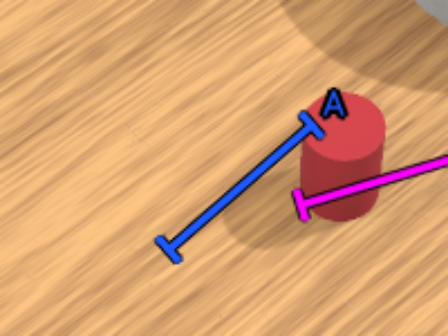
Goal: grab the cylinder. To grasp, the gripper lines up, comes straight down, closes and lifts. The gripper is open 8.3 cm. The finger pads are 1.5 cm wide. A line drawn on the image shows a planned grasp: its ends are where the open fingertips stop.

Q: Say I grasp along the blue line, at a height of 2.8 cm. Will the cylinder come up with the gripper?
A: No
